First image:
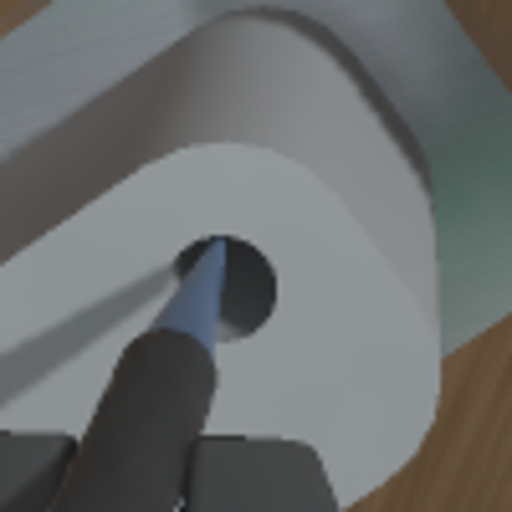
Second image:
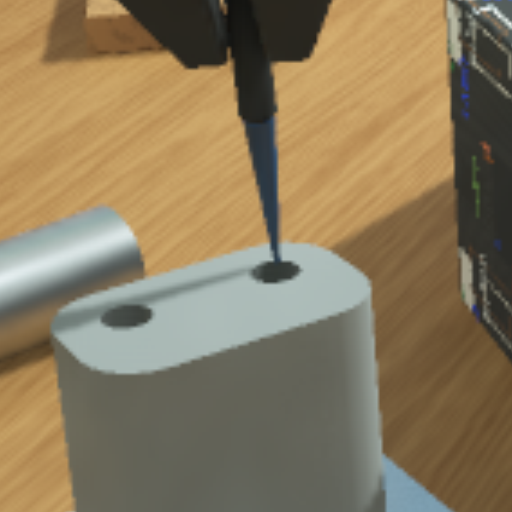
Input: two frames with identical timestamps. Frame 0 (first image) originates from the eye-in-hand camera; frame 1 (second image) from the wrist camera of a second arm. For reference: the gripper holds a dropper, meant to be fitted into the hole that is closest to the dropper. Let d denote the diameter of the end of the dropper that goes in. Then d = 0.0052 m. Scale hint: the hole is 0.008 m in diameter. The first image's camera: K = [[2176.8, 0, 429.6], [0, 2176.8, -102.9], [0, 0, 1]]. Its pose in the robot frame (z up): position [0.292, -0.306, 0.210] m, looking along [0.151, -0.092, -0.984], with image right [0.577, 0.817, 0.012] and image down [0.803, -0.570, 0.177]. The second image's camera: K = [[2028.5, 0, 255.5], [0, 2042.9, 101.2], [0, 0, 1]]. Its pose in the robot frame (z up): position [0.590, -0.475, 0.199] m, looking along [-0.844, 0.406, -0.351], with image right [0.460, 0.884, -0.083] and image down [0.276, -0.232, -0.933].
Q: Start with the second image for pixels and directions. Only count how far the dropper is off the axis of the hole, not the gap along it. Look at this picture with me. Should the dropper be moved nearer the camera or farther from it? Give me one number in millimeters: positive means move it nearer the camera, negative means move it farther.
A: +3.3 mm
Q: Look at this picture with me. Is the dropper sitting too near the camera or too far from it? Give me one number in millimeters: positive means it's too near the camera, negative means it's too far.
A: -3.3 mm
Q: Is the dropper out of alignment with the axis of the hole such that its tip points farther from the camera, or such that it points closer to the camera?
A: closer
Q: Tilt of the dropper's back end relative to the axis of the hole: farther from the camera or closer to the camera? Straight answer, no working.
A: farther
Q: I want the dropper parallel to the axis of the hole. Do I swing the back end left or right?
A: right
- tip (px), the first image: x=218, y=245
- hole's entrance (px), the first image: x=221, y=289
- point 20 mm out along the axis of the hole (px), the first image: x=195, y=403
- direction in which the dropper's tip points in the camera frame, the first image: [0.03, -0.16, 0.99]
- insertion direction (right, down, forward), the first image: [-0.01, -0.18, 0.98]
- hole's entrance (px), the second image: x=275, y=271
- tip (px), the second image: x=277, y=261
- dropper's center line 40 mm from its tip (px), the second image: x=246, y=20
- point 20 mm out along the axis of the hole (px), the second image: x=264, y=153
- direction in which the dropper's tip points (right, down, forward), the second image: [0.12, 0.94, 0.33]
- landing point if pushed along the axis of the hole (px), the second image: x=277, y=262
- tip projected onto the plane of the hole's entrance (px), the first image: x=219, y=244
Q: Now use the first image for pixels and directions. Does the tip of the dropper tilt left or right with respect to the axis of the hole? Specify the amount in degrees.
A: right, 3 deg
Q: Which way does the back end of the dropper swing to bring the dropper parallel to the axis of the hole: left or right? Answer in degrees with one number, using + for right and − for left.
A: 3
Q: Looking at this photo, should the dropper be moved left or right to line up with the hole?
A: It should be moved right.
